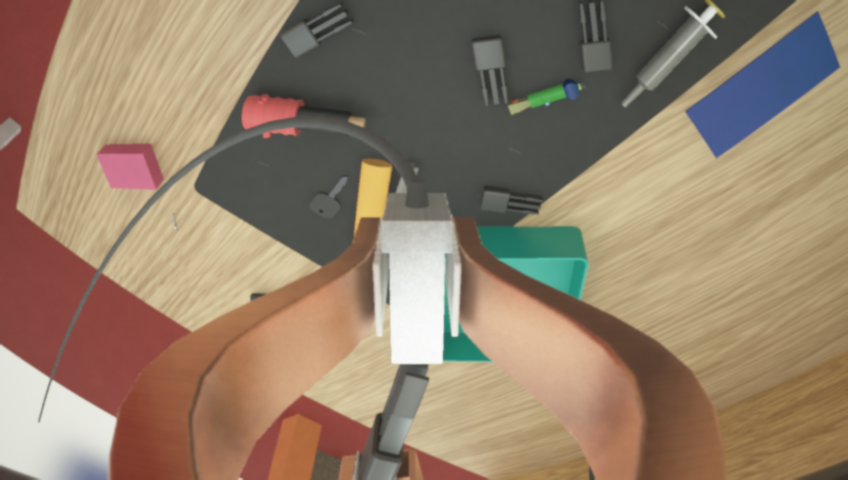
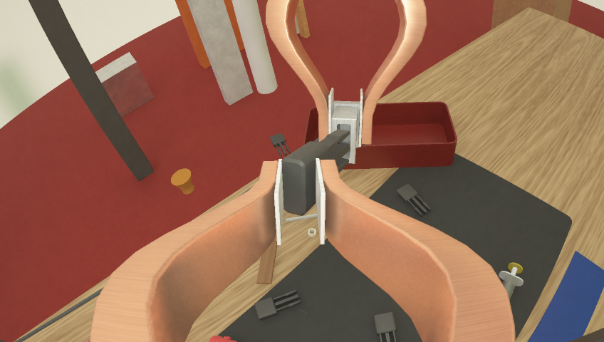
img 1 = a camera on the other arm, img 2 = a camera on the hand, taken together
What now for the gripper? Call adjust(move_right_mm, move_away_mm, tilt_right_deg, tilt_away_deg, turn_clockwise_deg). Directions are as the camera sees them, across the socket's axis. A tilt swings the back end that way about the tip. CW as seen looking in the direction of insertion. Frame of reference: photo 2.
adjust(-0.2, 0.1, 17, -3, 0)
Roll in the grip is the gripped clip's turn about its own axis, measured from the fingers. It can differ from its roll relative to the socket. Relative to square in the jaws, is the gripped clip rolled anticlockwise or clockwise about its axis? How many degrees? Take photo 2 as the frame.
0°
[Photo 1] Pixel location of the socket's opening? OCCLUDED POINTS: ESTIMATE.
(417, 340)
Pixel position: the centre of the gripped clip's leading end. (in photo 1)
(417, 361)
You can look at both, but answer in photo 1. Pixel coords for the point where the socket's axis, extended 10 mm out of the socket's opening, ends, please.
(417, 370)
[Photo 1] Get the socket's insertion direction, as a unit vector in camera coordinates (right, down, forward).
[0.00, -0.94, -0.33]
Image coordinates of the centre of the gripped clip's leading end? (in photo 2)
(343, 146)
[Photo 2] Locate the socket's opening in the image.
(343, 141)
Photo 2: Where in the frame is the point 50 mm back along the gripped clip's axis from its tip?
(293, 187)
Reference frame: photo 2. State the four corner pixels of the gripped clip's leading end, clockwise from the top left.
(337, 129), (350, 130), (349, 162), (336, 160)
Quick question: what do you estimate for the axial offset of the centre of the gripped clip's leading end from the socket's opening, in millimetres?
6.9 mm
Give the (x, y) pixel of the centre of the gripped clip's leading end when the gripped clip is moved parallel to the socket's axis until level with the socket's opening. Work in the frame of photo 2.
(343, 141)
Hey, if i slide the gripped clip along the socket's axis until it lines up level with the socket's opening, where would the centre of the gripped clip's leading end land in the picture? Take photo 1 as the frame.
(417, 340)
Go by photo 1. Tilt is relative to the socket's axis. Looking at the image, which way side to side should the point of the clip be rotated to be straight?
Left
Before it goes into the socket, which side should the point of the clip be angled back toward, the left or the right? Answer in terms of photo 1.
It should be angled back toward the left.
